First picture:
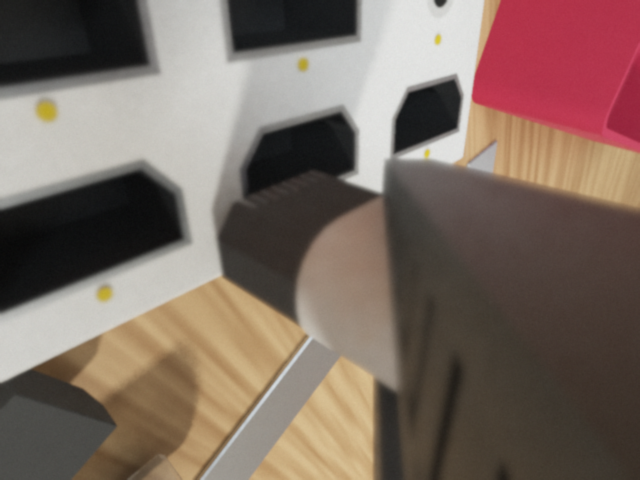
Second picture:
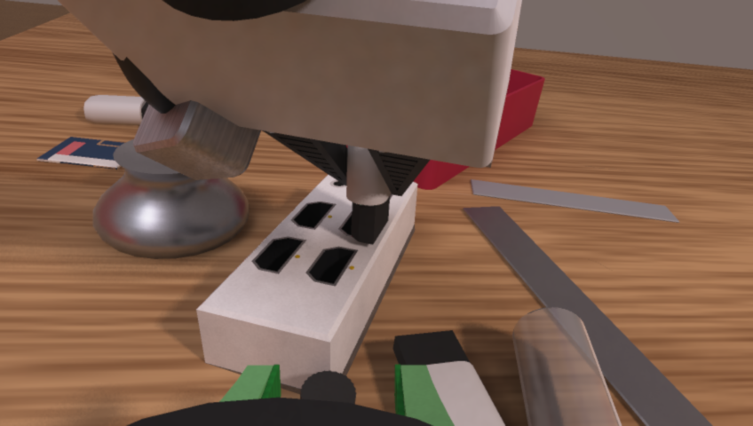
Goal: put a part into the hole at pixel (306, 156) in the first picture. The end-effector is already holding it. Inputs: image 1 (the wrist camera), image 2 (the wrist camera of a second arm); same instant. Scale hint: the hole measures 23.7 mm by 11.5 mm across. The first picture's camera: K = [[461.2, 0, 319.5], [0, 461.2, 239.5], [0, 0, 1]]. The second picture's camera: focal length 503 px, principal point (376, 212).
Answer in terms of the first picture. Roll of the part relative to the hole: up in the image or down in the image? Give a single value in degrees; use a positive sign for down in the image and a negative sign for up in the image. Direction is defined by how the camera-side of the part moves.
0

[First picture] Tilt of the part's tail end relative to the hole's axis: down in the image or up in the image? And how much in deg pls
1 degree up

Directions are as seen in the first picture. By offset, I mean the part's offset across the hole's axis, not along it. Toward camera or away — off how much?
3 mm toward the camera.

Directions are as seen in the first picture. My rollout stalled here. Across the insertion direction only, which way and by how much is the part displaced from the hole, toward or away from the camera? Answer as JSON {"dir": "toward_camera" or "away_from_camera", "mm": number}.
{"dir": "toward_camera", "mm": 3}

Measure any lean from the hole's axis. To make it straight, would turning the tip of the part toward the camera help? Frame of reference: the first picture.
No

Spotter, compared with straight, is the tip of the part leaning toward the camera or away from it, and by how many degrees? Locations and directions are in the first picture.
Toward the camera, 2°

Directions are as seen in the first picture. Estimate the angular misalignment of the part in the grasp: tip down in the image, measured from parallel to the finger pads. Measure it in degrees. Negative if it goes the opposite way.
1
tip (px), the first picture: (277, 216)
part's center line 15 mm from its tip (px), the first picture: (351, 249)
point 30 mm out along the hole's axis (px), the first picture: (476, 214)
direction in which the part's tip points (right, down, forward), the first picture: [-0.73, -0.33, 0.60]
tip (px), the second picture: (369, 230)
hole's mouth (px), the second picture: (359, 222)
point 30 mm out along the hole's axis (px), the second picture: (361, 159)
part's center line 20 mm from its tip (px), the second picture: (371, 187)
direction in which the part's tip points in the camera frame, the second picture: [-0.05, 0.90, 0.44]
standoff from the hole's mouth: 2 mm
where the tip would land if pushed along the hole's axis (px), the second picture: (368, 234)
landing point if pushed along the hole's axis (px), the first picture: (269, 212)

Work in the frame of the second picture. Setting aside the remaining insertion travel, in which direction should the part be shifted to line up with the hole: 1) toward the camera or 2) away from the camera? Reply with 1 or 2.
2
